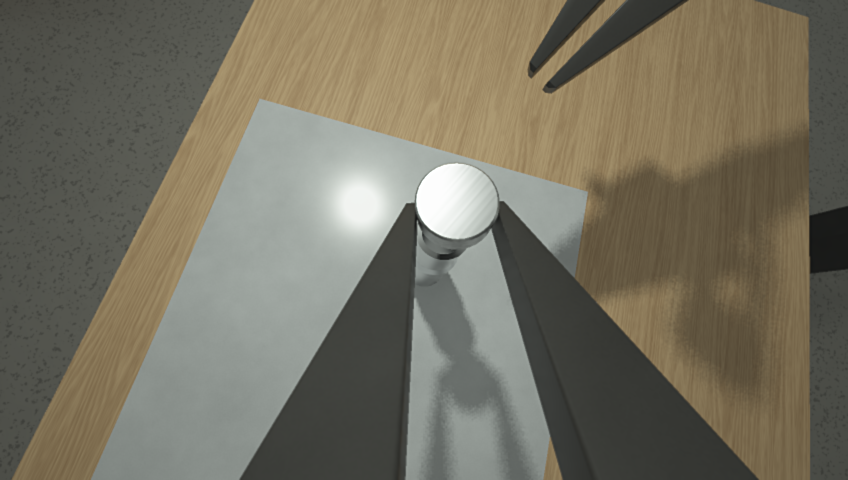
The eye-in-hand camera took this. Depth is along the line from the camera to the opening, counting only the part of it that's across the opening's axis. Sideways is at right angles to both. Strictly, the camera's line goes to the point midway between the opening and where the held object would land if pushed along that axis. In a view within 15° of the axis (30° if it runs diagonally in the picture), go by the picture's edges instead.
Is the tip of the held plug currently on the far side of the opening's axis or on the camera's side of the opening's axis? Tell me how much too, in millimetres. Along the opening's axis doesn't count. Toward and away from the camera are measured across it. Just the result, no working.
3 mm to the camera's side

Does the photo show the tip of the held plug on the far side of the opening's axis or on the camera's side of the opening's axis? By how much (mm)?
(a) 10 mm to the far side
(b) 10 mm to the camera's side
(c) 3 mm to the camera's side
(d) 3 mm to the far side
c

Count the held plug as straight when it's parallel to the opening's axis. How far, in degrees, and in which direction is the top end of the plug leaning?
6.4° to the left

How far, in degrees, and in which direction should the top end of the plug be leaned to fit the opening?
6.4° to the right

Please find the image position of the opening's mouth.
(443, 232)

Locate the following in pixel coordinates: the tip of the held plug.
(452, 229)

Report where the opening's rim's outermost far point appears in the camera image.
(454, 214)

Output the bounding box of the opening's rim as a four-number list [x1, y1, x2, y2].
[421, 211, 465, 254]

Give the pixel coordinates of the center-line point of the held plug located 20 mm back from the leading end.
(454, 215)

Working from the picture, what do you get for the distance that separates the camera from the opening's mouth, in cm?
20.0 cm

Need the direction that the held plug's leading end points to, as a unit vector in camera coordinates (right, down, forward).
[0.02, 0.27, 0.96]

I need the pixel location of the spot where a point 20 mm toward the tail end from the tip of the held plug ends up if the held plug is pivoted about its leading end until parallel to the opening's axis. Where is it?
(459, 217)

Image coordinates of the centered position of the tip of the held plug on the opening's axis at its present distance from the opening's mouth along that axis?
(449, 221)

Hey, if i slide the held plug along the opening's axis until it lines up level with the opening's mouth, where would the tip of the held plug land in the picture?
(445, 239)
